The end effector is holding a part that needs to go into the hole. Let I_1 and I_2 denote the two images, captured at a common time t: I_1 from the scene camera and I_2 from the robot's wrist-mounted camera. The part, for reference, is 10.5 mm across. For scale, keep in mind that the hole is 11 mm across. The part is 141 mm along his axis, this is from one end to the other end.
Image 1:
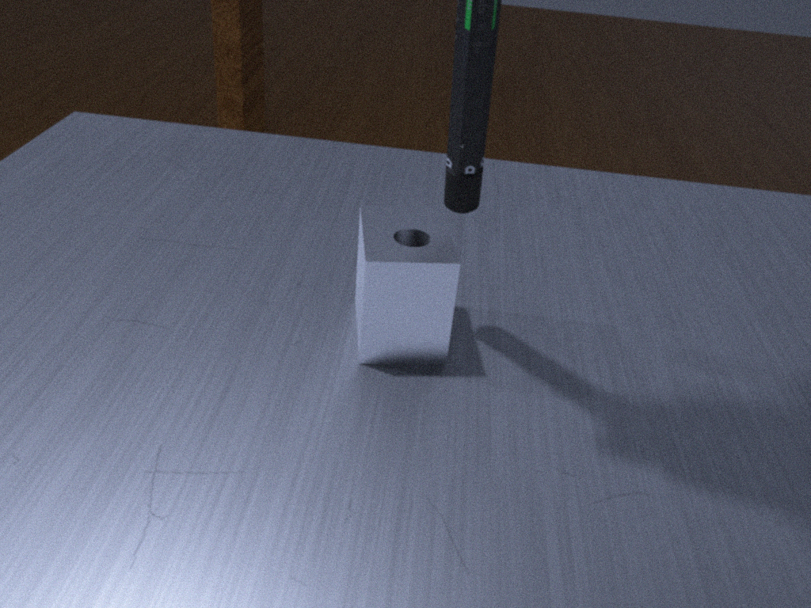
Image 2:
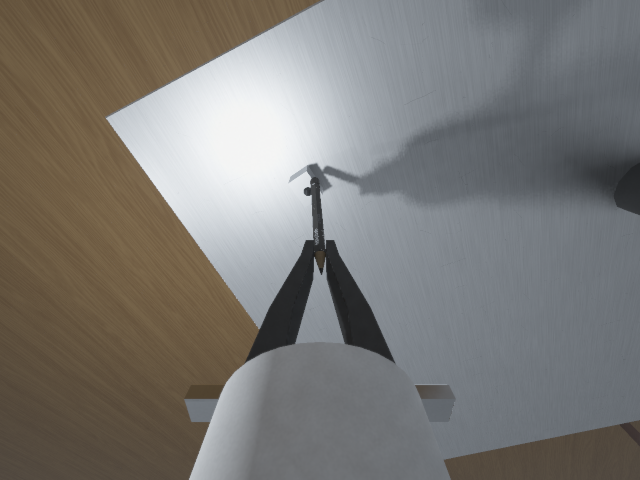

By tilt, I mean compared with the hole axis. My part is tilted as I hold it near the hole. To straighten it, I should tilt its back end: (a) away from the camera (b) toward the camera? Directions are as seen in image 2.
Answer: b
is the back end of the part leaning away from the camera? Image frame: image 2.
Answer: yes
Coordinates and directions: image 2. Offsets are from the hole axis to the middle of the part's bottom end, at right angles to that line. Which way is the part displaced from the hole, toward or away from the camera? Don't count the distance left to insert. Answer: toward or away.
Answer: toward
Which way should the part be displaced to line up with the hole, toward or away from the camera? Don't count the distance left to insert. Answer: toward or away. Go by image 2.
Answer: away
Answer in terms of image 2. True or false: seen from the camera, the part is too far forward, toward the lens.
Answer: True
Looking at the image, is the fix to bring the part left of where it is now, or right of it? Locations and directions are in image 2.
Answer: The fix is to bring it left.
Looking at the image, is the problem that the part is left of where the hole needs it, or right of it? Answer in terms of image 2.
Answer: It's right of it.
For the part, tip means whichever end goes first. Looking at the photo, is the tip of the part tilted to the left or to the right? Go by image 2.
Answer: To the left.
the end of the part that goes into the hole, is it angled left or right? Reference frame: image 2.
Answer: left
